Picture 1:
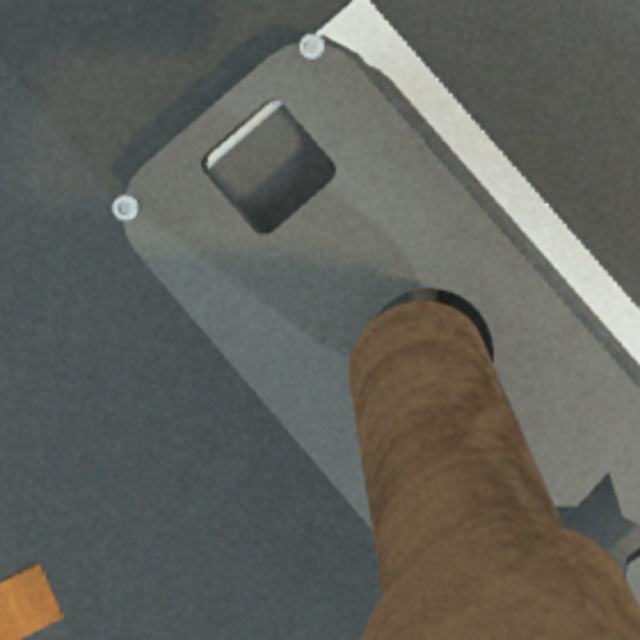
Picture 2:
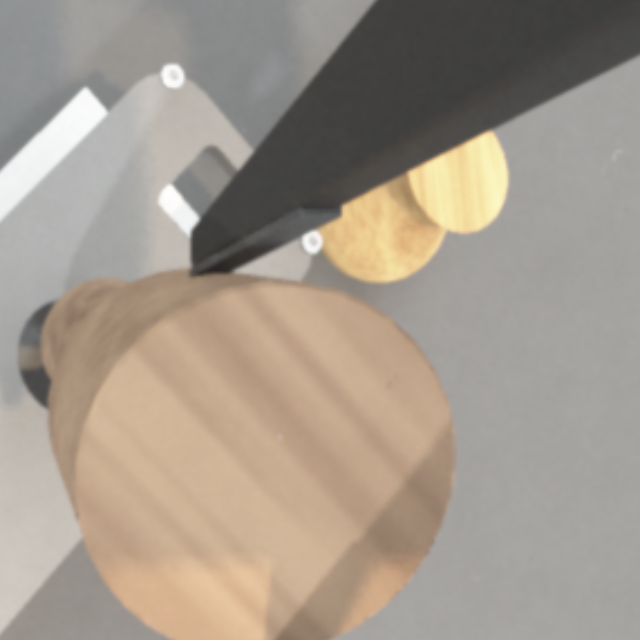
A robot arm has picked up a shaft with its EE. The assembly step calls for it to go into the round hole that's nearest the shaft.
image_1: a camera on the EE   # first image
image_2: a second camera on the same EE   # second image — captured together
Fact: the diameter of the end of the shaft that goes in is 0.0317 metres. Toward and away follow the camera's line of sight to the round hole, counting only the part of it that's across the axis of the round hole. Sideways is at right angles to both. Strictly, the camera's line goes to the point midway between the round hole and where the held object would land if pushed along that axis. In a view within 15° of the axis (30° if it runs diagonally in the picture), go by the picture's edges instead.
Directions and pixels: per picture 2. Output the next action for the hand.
Tilt the shaft's tail end 9° toward the top of the picture and 20° to the far side, pivoting on its tip. Move the shaft 0.6 mm toward the bottom of the picture and 1.6 mm to the near side. Then push it straight in.
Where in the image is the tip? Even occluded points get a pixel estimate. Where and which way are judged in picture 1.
x=416, y=360
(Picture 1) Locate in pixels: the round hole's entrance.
x=429, y=353
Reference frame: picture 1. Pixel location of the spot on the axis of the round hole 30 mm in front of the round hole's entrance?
x=413, y=379
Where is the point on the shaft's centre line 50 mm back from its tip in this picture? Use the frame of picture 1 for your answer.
x=452, y=485
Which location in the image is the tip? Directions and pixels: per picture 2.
x=104, y=343
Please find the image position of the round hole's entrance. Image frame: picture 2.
x=75, y=357
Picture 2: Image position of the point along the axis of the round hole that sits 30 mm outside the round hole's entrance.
x=122, y=338
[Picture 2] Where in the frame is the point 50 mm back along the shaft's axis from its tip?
x=139, y=372
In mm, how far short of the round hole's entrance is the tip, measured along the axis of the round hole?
16.4 mm
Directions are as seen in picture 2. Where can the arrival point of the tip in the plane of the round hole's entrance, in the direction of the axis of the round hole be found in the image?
x=79, y=353
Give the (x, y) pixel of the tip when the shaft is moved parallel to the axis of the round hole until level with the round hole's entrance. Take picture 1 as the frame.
x=424, y=347
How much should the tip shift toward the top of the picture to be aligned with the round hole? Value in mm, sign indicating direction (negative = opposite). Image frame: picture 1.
-1.4
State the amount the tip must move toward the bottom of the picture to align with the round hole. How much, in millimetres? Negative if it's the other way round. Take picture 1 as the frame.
+1.4
